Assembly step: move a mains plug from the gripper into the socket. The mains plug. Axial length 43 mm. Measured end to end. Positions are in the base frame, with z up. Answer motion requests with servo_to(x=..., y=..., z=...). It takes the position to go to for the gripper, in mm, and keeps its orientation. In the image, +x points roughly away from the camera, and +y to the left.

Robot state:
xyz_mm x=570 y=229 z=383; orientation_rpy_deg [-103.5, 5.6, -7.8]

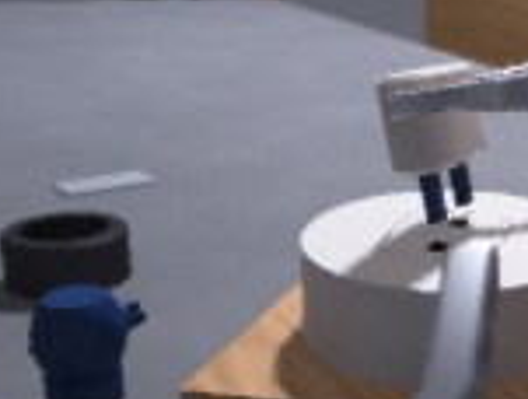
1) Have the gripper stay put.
servo_to(x=570, y=229, z=383)

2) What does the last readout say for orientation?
[-103.5, 5.6, -7.8]
